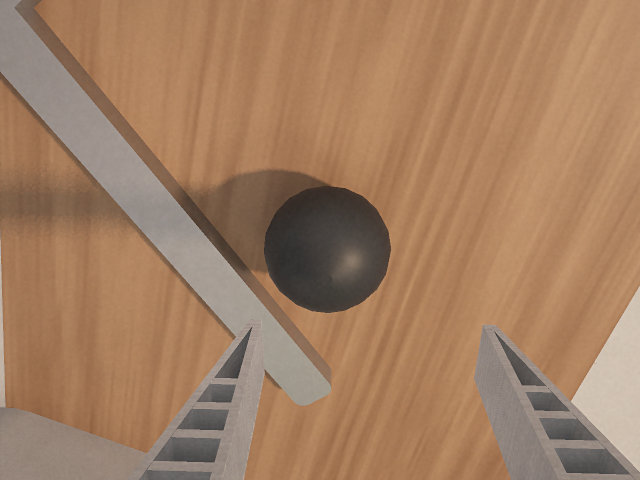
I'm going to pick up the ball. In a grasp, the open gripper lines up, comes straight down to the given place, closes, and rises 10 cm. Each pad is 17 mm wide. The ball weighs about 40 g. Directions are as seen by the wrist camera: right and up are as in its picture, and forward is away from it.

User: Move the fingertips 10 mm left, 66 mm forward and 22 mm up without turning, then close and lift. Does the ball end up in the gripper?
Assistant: Yes

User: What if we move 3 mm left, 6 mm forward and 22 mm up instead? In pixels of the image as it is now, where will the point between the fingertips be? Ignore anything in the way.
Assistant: [354, 261]

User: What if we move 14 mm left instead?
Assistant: [317, 349]
